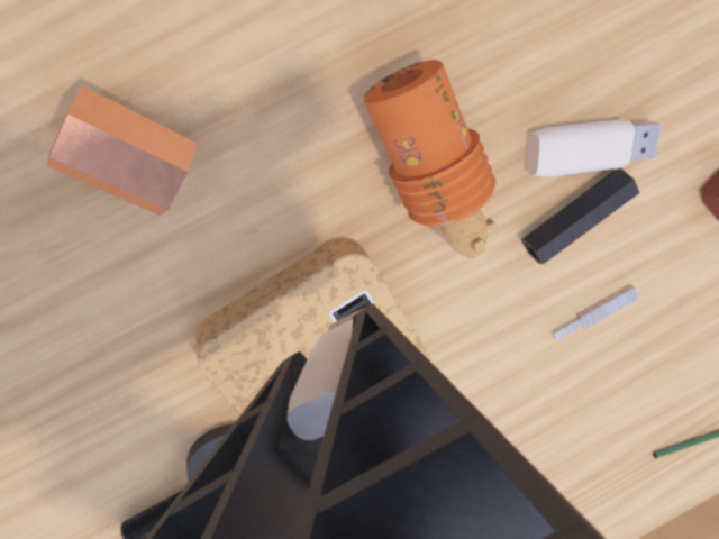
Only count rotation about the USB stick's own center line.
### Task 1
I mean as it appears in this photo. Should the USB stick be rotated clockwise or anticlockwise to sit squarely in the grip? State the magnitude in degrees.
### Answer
anticlockwise, 7°

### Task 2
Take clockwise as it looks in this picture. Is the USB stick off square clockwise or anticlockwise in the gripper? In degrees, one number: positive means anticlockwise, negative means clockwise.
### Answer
-7

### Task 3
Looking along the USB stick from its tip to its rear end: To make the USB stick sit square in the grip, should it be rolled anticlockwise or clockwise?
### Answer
clockwise

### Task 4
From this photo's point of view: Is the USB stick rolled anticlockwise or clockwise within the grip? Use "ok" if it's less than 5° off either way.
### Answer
clockwise
